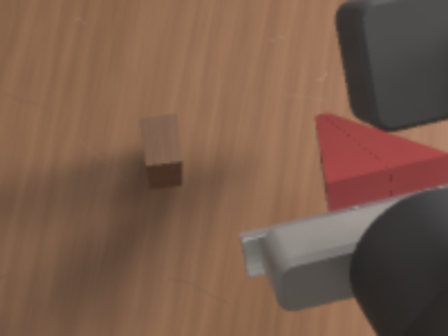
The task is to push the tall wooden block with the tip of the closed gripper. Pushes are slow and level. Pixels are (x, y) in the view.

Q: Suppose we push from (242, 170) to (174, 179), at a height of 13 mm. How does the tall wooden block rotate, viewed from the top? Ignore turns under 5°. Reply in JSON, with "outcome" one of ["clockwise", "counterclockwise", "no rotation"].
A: {"outcome": "clockwise"}
